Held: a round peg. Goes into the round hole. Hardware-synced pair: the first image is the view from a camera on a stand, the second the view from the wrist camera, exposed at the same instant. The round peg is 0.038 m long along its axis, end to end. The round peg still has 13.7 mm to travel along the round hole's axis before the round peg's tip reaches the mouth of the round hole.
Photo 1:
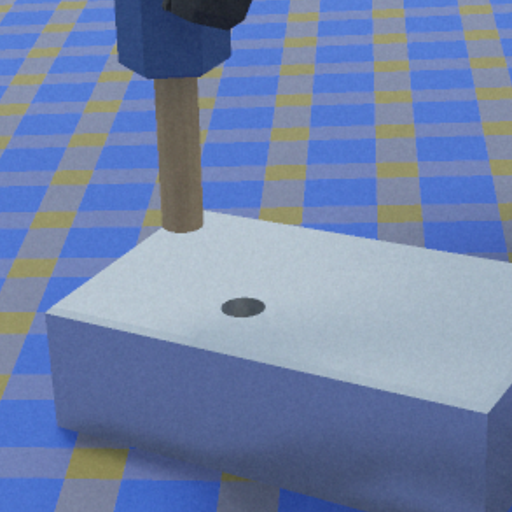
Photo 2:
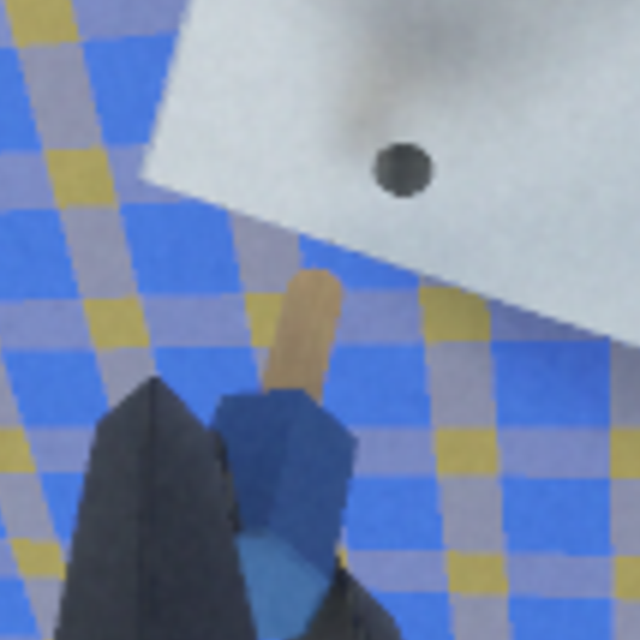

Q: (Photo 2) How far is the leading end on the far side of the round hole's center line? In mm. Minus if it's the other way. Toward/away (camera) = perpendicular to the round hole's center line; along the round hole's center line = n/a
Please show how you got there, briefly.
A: Photo 2: leading end at (315, 291), round hole at (403, 170)
Photo 1: leading end at (182, 224), round hole at (243, 307)
Let g be the gap along the axis, d the offset away from photo 2's camera, and s the offset to the right in photo 2
s ≈ -4.9 mm
In photo 2 it looks 12.0 mm out along the axis: 0.51 g + 0.86 d + 0.03 s = 12.0
In photo 1 it looks 10.6 mm out along the axis: 0.89 g - 0.41 d - 0.18 s = 10.6
Solving: g = 13.7 mm, d = 6.0 mm
=> 6.0
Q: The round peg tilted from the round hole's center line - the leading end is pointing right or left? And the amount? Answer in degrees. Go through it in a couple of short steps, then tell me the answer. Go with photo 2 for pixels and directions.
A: Leading end at (315, 291)
30 mm back along its center line: (259, 517)
If it were straight, that would be at (252, 510)
The difference has a component of 9.0 px right
At about 13.01 px/mm, that's 9.0 / 13.01 = 0.7 mm
Its tail end leans asin(0.7 / 30) = 1° that way, so its leading end points left
=> Left, 1°
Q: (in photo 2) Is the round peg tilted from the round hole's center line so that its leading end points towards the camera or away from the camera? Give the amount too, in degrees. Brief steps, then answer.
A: Leading end at (315, 291)
30 mm back along its center line: (259, 517)
If it were straight, that would be at (252, 510)
The difference has a component of 5.3 px away from the camera
At about 9.31 px/mm, that's 5.3 / 9.31 = 0.6 mm
Its tail end leans asin(0.6 / 30) = 1° that way, so its leading end points towards the camera
=> Towards, 1°
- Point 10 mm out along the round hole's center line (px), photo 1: (239, 236)
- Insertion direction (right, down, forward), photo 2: [0.28, -0.65, 0.71]
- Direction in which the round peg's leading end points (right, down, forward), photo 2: [0.26, -0.67, 0.70]
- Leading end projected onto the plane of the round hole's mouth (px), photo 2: (338, 211)
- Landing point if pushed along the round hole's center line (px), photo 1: (189, 322)
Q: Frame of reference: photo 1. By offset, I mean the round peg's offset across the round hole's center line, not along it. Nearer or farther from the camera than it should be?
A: nearer
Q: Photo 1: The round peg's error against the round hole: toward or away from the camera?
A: Toward
